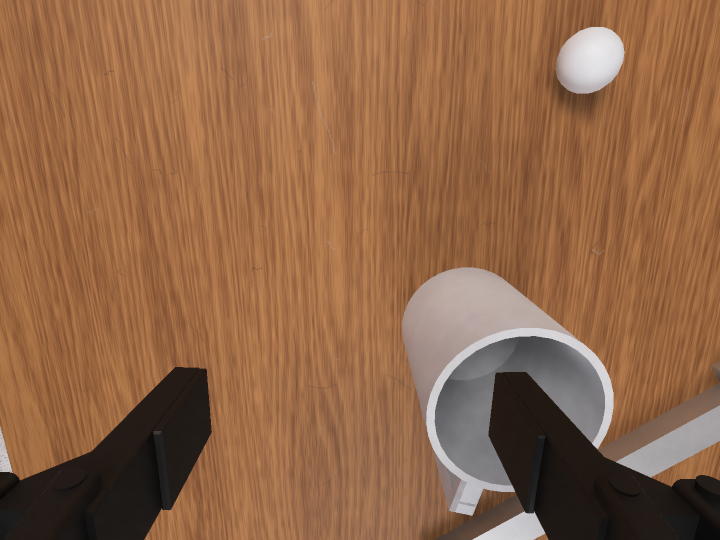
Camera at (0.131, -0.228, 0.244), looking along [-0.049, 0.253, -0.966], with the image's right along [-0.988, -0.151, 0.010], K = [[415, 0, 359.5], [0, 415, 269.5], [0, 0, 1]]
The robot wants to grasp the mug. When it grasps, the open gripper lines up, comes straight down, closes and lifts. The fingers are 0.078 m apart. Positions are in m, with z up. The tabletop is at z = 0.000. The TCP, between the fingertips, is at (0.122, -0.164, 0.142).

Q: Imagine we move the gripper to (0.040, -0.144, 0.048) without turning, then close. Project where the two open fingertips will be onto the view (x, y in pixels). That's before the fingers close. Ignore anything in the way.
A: (429, 351) and (579, 353)

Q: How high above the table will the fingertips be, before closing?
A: 0.048 m

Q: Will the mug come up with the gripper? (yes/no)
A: no
